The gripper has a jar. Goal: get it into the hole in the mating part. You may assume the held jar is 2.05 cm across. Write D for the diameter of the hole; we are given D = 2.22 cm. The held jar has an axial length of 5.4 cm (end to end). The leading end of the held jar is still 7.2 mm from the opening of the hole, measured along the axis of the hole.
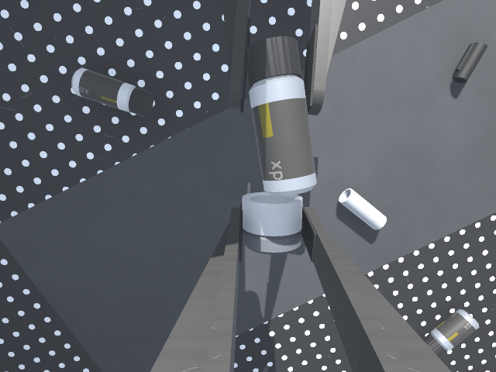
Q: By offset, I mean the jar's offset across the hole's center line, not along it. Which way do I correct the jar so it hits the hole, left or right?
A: left

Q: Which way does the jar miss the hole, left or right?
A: right

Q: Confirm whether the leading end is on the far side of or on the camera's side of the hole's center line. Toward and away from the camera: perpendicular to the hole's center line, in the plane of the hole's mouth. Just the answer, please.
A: Camera's side

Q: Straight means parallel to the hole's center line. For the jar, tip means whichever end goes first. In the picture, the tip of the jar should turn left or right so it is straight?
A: left

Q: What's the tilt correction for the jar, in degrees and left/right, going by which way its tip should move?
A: 9° left
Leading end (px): (290, 190)
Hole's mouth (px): (272, 197)
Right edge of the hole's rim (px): (295, 197)
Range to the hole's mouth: 13.2 cm
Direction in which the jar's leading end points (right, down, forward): [0.16, 0.98, 0.15]
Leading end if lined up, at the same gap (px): (272, 182)
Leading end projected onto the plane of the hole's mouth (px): (290, 208)
